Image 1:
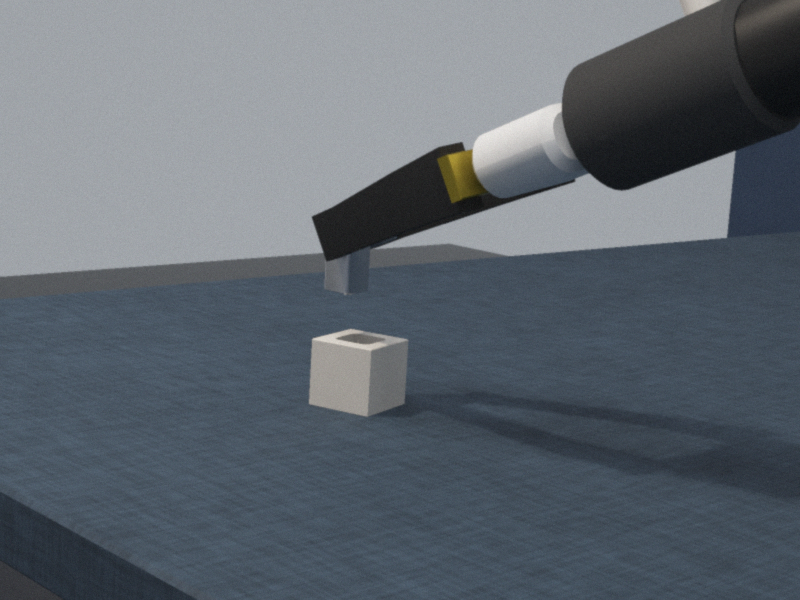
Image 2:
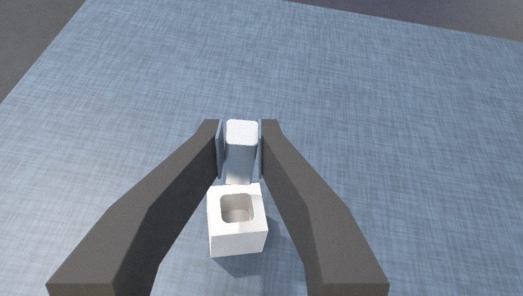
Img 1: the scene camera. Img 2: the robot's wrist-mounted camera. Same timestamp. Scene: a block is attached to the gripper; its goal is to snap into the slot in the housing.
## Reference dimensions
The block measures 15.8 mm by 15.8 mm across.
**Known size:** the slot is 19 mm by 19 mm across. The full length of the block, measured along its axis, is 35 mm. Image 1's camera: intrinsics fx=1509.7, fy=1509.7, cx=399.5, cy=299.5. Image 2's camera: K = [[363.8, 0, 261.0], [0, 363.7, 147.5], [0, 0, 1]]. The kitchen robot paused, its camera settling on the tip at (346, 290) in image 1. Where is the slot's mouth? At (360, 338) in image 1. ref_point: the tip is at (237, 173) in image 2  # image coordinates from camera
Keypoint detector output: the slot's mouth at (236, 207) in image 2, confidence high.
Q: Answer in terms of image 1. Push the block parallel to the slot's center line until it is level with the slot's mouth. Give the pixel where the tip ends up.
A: (343, 335)
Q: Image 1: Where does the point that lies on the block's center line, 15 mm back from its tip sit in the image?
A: (347, 258)
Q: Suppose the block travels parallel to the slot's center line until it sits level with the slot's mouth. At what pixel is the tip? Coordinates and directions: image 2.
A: (235, 193)
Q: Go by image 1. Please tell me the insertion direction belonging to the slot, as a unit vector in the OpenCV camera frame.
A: [-0.06, 0.98, 0.18]
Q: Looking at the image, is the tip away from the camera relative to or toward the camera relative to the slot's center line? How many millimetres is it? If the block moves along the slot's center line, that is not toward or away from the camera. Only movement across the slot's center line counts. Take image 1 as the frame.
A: Away, 5 mm
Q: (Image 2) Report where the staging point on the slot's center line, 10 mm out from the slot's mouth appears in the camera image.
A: (237, 198)
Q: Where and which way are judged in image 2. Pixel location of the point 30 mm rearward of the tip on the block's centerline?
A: (241, 138)
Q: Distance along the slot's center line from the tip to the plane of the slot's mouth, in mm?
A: 21 mm
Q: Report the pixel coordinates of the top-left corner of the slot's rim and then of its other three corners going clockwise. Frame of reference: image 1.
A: (332, 338), (354, 332), (388, 339), (366, 345)
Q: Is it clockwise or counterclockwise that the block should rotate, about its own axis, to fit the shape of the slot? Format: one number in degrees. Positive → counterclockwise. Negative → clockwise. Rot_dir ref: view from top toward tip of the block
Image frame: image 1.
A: 10
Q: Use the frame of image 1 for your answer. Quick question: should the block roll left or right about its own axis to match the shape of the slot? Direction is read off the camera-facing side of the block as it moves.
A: Right
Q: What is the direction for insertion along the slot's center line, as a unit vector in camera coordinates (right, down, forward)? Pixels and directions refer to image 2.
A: [-0.12, 0.62, 0.78]
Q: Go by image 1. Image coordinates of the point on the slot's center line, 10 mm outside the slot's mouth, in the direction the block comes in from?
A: (361, 317)
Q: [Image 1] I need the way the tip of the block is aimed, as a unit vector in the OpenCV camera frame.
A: [-0.05, 0.98, 0.18]
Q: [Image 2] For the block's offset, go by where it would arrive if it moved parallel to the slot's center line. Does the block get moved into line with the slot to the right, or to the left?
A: right
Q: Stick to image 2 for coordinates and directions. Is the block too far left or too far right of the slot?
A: left
